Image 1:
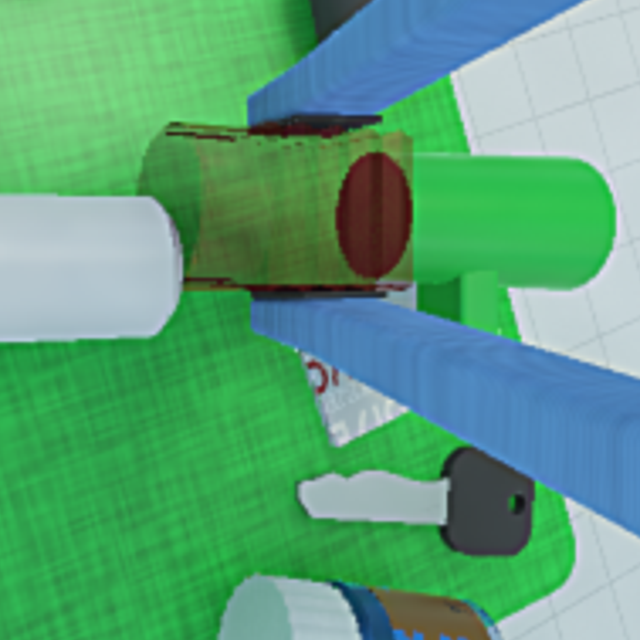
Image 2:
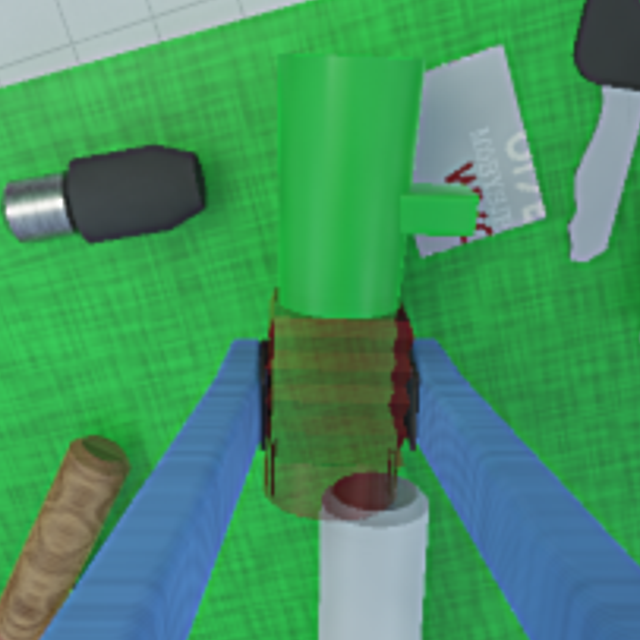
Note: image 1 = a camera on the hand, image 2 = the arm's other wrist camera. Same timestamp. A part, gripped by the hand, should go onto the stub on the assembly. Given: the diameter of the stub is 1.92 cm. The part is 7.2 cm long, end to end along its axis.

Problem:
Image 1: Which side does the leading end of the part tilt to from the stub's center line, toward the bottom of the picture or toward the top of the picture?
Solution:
up
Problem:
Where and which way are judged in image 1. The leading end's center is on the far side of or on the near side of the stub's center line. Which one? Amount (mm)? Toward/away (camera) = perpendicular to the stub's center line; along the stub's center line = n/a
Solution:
1.1 mm to the near side
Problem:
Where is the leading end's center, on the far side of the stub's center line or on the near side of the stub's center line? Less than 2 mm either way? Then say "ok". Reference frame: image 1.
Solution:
ok
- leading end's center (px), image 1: [167, 206]
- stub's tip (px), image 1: [160, 266]
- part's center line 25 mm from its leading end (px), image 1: [320, 213]
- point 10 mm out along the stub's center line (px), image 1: [225, 265]
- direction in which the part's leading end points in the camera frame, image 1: [-0.91, -0.03, -0.41]
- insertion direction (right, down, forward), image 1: [-0.92, 0.00, -0.38]
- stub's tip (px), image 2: [375, 490]
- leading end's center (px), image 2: [329, 491]
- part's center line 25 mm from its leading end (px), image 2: [336, 356]
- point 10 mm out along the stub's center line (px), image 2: [377, 439]
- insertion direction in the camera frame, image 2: [0.00, 0.93, 0.37]
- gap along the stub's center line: 0.6 mm
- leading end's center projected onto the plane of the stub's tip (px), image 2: [329, 494]
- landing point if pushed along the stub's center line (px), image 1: [163, 206]
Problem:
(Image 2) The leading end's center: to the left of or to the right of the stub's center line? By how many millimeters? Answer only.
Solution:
8.1 mm left
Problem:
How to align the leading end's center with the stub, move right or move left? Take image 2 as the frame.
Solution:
right
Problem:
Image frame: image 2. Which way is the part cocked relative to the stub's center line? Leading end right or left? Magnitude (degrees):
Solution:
1° left
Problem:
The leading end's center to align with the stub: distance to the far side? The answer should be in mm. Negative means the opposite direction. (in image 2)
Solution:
2.1
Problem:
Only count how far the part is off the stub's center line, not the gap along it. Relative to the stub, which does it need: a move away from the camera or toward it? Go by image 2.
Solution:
away
